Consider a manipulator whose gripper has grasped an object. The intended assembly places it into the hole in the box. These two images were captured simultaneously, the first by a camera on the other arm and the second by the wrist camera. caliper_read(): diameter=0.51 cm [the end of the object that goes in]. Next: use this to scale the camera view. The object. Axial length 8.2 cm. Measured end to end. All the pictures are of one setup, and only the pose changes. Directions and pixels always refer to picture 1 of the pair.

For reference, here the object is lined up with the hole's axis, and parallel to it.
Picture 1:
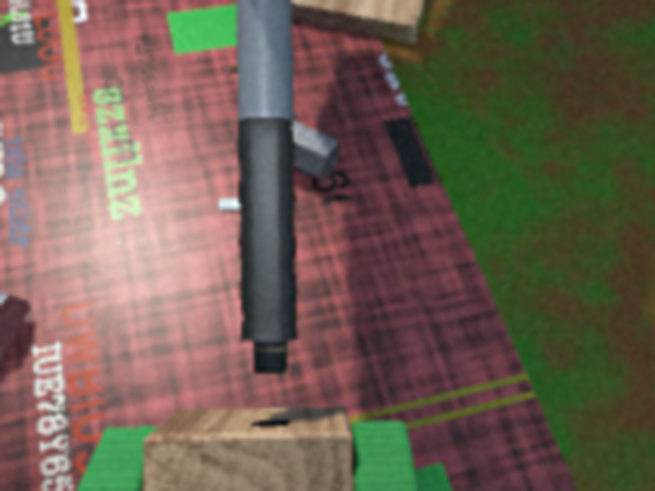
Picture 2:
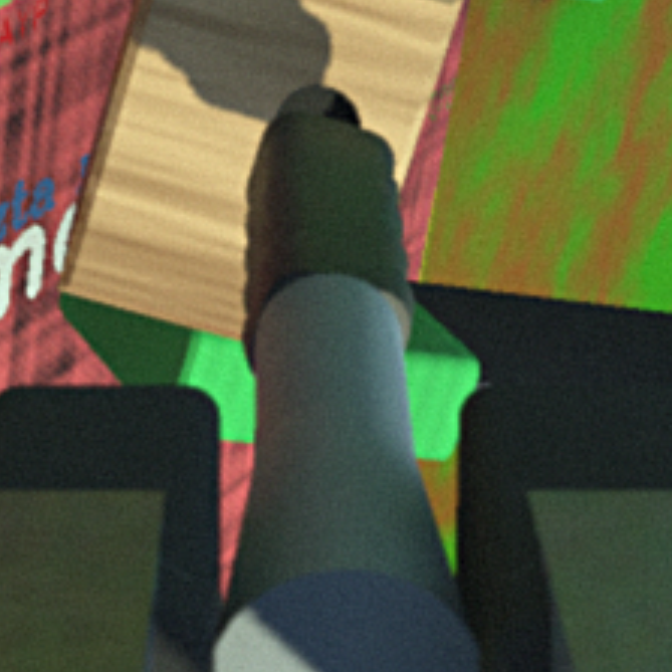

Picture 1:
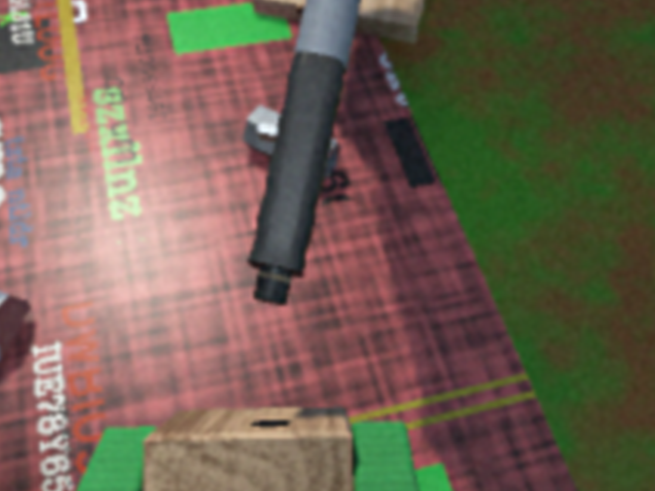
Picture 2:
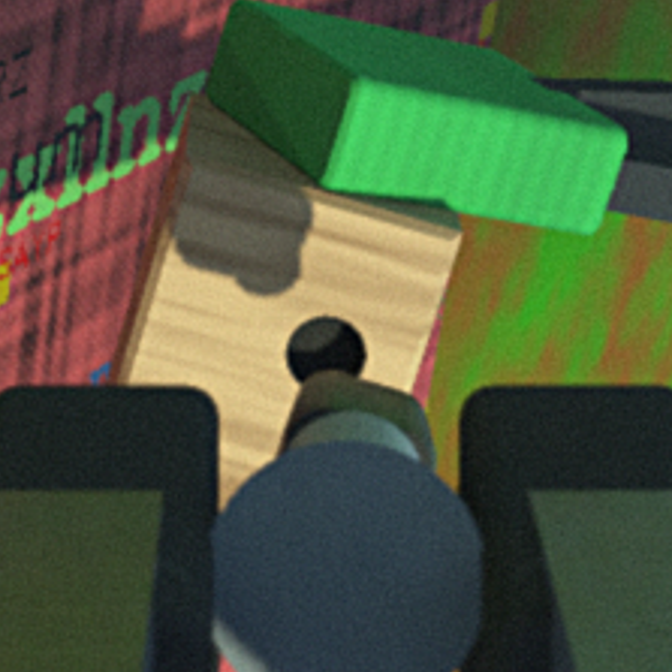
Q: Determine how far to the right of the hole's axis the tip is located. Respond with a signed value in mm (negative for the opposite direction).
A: 0.0
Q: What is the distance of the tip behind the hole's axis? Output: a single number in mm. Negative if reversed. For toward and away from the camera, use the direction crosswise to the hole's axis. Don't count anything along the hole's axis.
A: -1.6
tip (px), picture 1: [269, 302]

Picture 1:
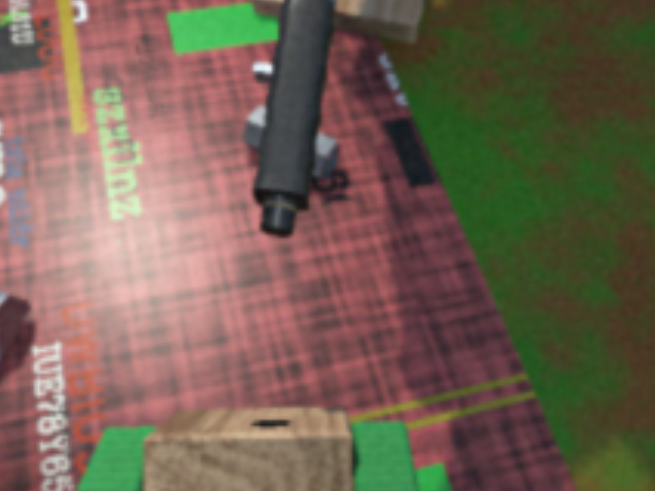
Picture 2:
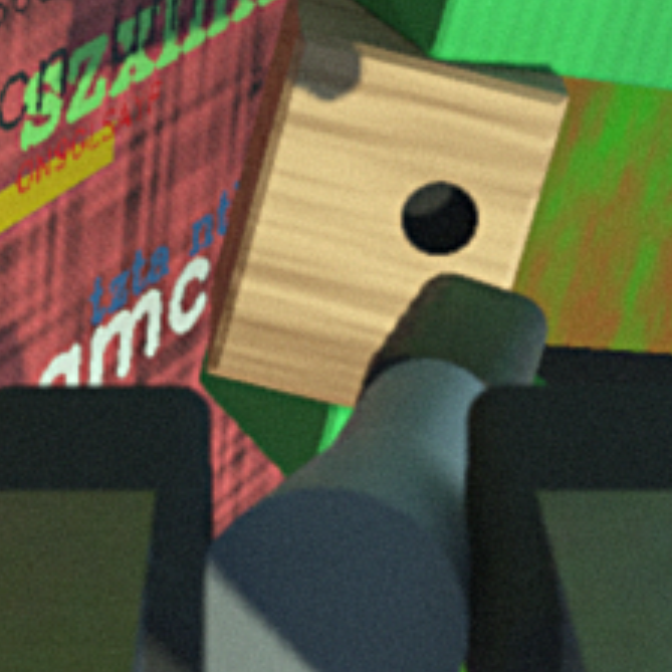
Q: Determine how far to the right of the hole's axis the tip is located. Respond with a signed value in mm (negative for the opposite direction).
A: 1.2
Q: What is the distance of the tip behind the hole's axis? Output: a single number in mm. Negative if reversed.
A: -1.0
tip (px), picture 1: [276, 232]

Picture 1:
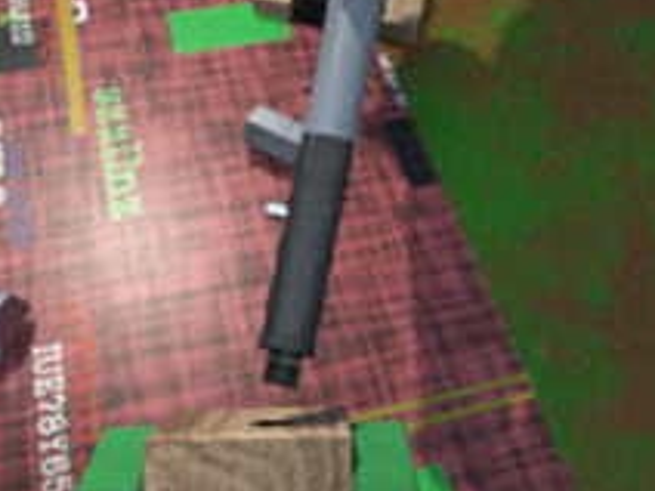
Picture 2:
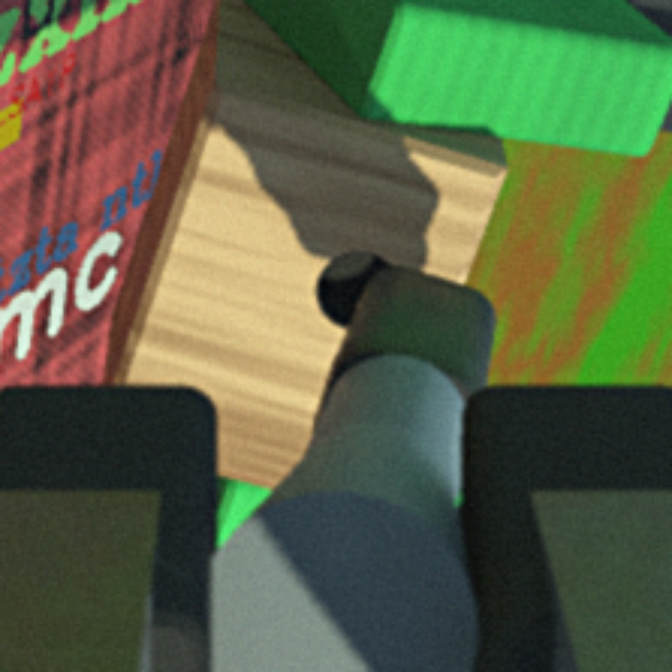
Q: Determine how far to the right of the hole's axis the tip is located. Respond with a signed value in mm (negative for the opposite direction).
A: 1.2
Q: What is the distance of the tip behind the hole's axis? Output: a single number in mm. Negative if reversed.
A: -4.3
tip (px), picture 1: [279, 385]

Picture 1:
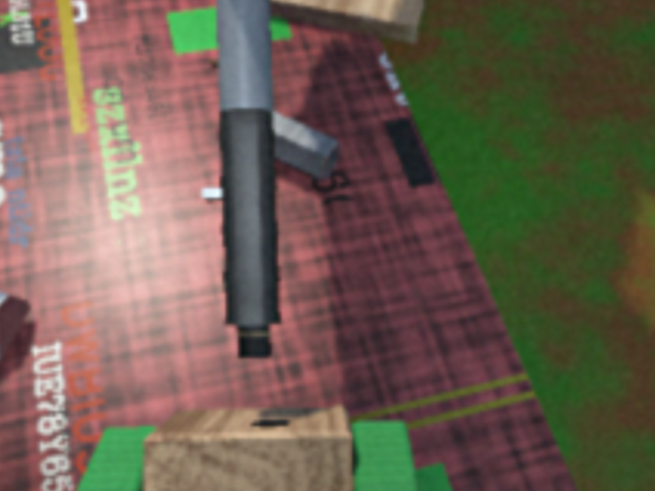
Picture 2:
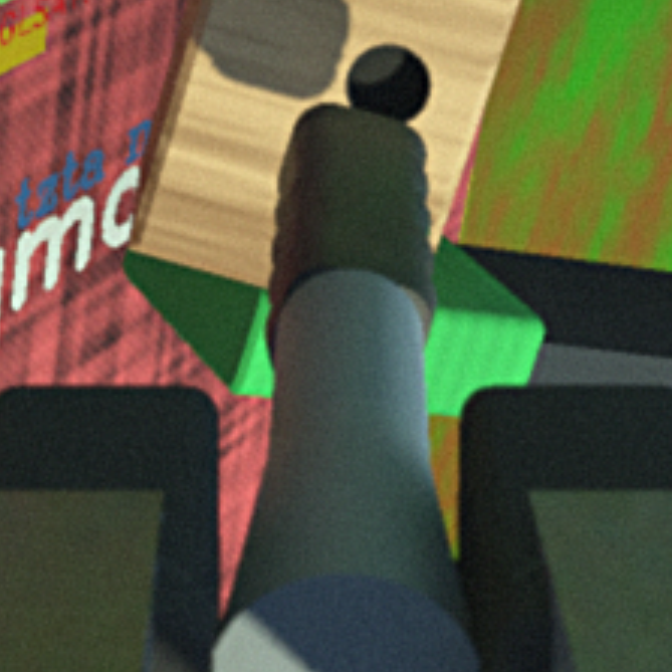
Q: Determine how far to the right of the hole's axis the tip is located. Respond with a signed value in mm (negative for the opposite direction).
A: -2.3
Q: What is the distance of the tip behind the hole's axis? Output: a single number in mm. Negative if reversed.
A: 2.4
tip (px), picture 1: [254, 357]

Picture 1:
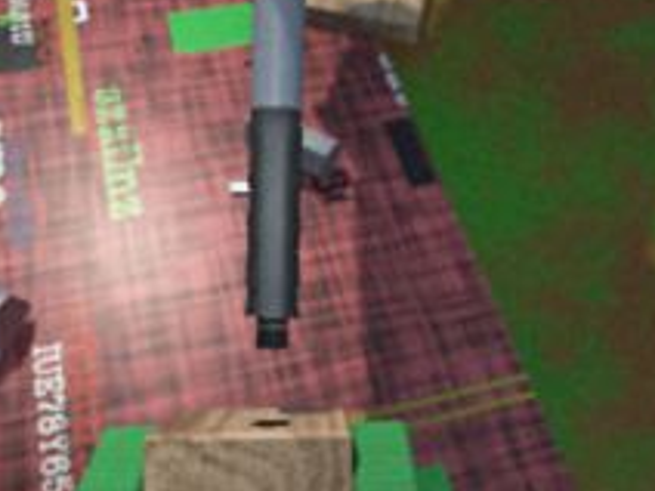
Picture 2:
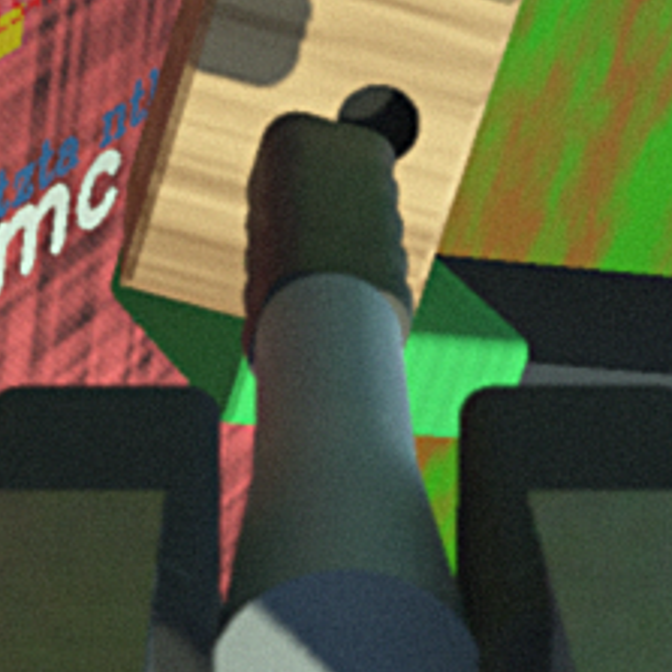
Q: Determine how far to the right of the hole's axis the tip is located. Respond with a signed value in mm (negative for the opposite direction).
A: 0.3
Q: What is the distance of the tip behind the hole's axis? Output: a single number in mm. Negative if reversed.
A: 4.8
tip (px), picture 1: [271, 349]
